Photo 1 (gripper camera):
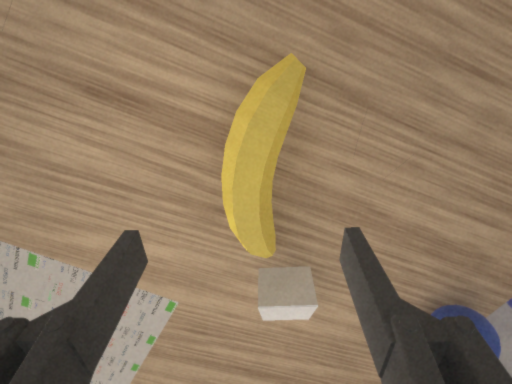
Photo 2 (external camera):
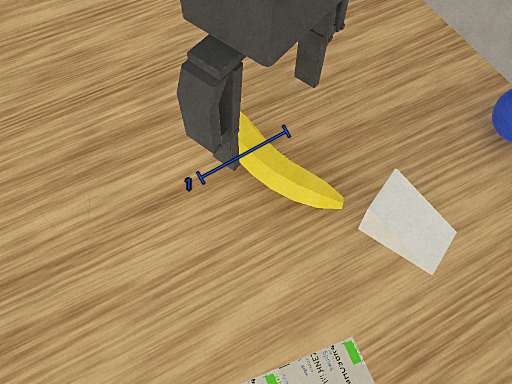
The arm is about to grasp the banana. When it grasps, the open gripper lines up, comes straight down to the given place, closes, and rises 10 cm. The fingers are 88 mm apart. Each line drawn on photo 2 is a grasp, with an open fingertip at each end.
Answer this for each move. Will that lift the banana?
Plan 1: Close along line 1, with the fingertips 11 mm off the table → Yes
